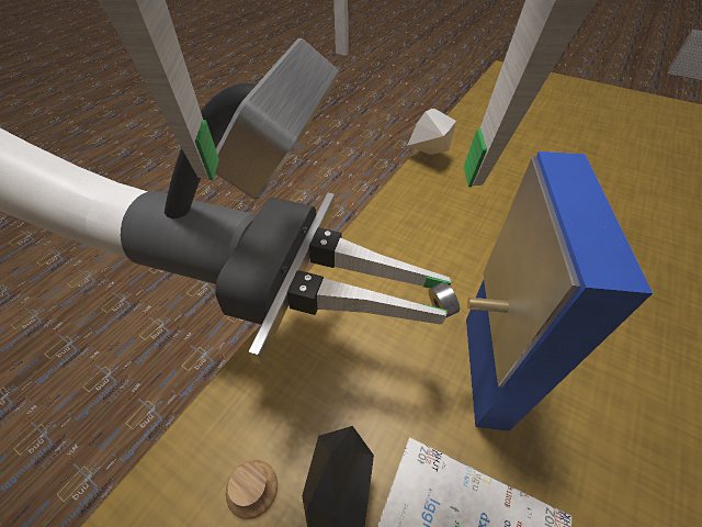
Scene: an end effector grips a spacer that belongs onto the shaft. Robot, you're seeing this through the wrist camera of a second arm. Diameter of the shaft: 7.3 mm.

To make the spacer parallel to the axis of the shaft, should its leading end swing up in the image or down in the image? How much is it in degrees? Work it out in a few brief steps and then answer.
Leading end at [451, 297]
10 mm back along its center line: [436, 303]
If it were straight, that would be at [434, 295]
The difference has a component of 8.0 px down in the image
At about 1.65 px/mm, that's 8.0 / 1.65 = 4.8 mm
Its tail end leans asin(4.8 / 10) = 29° that way, so its leading end points up in the image
So: 29° down
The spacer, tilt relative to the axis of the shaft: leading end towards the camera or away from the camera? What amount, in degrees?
10° away
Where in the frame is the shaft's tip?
[468, 303]
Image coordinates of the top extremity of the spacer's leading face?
[444, 281]
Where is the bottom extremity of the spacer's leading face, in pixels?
[457, 312]
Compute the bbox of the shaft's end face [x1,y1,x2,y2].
[467, 297, 470, 309]
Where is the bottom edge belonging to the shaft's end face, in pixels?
[468, 309]
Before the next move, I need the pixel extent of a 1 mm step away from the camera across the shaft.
0.4
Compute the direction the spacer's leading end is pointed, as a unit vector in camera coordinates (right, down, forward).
[0.91, -0.39, 0.11]
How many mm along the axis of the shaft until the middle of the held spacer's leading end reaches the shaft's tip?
10.8 mm
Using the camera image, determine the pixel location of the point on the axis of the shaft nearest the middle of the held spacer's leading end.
[450, 301]
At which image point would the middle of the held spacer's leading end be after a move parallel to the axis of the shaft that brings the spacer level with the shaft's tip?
[469, 298]
